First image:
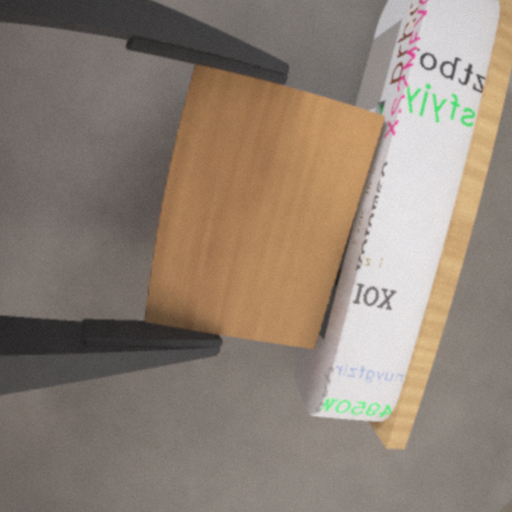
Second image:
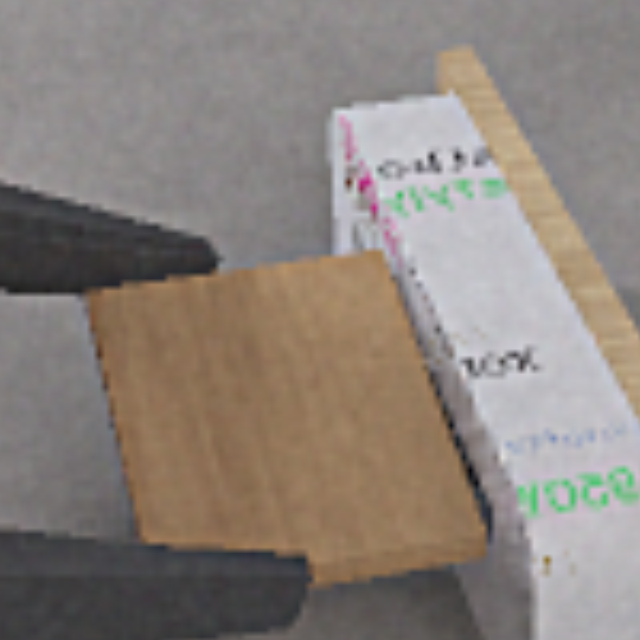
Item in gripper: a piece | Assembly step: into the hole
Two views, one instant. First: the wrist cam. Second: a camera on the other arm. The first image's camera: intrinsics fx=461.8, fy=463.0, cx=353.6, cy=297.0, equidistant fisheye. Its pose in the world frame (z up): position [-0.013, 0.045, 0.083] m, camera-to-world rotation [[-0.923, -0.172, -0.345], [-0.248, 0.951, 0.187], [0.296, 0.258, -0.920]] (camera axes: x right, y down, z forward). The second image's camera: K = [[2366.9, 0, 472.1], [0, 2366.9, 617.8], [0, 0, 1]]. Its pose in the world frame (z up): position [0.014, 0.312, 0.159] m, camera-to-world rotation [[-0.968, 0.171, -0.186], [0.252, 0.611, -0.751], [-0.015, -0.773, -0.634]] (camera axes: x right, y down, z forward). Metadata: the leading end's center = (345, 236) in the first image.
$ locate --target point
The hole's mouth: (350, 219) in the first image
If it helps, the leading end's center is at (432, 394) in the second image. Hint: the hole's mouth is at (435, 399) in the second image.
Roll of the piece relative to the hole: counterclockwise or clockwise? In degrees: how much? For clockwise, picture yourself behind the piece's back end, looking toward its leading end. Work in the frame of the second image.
8° clockwise

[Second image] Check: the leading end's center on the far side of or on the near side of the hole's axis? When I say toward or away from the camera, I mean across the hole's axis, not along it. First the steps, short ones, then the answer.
The second image: leading end at (432, 394), hole at (435, 399)
The first image: leading end at (345, 236), hole at (350, 219)
Let g be the gap along the axis, d the offset away from the second image's camera, and s the offset downward in the second image
s ≈ -0.7 mm
In the second image it looks 0.3 mm out along the axis: 0.98 g + 0.19 d = 0.3
In the first image it looks 4.1 mm across the axis (down is positive): -0.84 d + 0.54 s = 4.1
Solving: g = 1.3 mm, d = -5.3 mm
So: near side
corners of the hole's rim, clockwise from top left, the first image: (377, 103), (385, 99), (324, 340), (318, 332)
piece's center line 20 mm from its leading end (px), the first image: (262, 218)
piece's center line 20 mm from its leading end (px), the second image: (287, 417)
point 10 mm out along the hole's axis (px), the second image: (364, 410)
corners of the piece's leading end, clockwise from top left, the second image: (383, 248), (488, 534), (487, 557), (383, 271)
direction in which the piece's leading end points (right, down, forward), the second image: [0.97, -0.17, 0.19]
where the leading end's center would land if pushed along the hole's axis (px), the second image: (441, 393)
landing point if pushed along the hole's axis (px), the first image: (350, 237)
